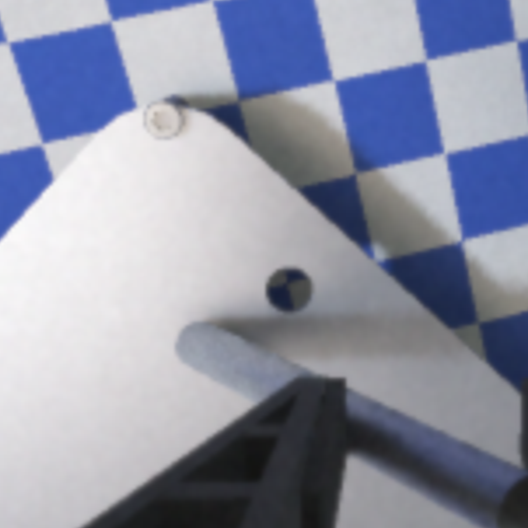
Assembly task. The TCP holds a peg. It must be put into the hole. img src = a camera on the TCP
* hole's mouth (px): (289, 289)
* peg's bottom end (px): (197, 343)
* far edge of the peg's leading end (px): (197, 366)
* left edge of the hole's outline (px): (265, 288)
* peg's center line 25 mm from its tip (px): (276, 384)
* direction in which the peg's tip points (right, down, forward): [-0.65, -0.21, 0.73]
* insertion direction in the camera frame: [-0.19, -0.29, 0.94]
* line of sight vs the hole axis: 15 degrees
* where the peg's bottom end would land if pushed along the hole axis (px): (198, 340)
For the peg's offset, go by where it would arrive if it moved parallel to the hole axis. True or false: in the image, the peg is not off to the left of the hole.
False
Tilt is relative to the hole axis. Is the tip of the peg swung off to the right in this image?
No.
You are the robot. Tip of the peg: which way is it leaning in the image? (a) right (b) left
b
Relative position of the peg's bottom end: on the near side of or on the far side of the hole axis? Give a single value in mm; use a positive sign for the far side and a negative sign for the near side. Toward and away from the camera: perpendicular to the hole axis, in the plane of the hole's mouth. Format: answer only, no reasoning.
10
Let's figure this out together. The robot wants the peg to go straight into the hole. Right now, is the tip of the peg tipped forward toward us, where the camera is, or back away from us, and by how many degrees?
Back away from us, 5 degrees.
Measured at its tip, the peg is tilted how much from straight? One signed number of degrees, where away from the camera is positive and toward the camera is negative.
+5°
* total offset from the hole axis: 17 mm
